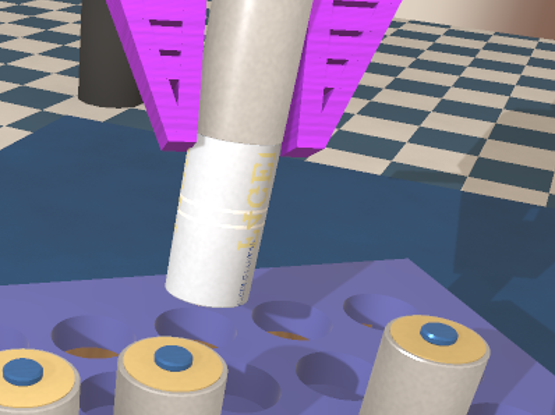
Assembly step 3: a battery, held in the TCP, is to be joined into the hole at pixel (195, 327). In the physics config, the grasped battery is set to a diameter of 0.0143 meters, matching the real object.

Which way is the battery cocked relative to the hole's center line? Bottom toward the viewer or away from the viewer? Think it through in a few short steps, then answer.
If it were straight, the battery would be seen about 63° from end-on
It's seen about 71° from end-on
Its back end leans 71 - 63 = 8° away from the viewer, so its bottom points toward the viewer
Answer: toward
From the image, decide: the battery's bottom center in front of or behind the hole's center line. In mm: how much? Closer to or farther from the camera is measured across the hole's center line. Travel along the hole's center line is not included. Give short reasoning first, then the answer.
Bottom at (206, 293), hole at (195, 327)
Gap along the axis ≈ 10.7 mm
Pushed straight in, it lands at (198, 346)
Its miss has a component of 18.8 px toward the viewer
Scale that way ≈ 2.75 px/mm
Offset = 18.8 / 2.75 = 6.8 mm
Answer: in front, 6.8 mm
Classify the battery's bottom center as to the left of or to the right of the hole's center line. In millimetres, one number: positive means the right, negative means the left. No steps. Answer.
+1.0
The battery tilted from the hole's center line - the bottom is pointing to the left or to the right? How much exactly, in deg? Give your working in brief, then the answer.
Bottom at (206, 293)
30 mm back along its center line: (241, 109)
If it were straight, that would be at (232, 114)
The difference has a component of 8.1 px to the right
At about 6.65 px/mm, that's 8.1 / 6.65 = 1.2 mm
Its back end leans asin(1.2 / 30) = 2° that way, so its bottom points to the left
Answer: left, 2°
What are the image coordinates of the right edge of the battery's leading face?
(247, 300)
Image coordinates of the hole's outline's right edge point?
(236, 333)
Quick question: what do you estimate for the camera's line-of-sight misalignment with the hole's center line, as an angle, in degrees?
61°
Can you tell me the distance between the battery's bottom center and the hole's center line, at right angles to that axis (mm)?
6.9 mm
